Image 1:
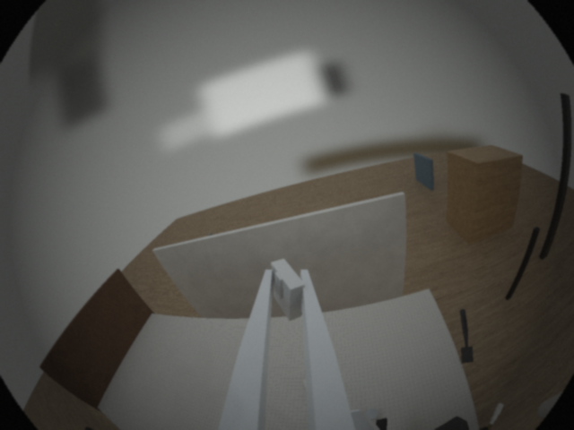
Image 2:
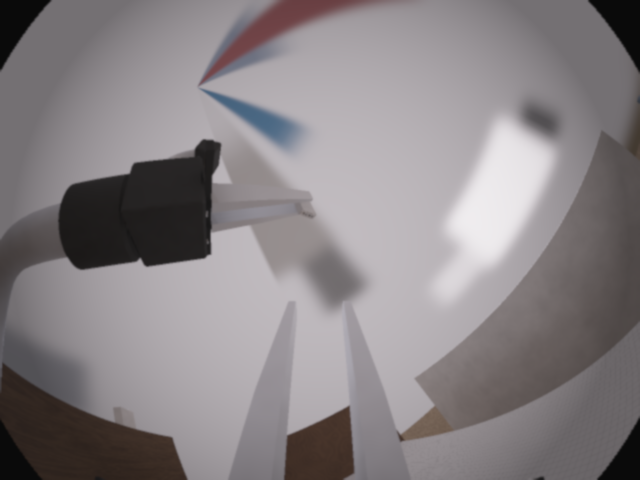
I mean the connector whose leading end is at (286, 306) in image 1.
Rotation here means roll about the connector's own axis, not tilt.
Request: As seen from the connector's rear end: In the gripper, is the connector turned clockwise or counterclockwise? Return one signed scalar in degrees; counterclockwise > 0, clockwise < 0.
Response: 26
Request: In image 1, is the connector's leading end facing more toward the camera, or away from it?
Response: away
